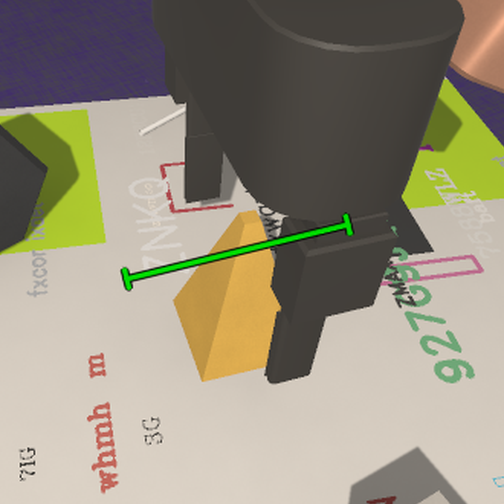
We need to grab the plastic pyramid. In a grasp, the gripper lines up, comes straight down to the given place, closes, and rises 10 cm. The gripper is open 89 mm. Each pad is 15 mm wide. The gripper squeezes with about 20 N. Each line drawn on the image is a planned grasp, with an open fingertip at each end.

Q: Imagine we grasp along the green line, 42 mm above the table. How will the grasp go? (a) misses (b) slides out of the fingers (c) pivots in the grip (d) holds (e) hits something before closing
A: d
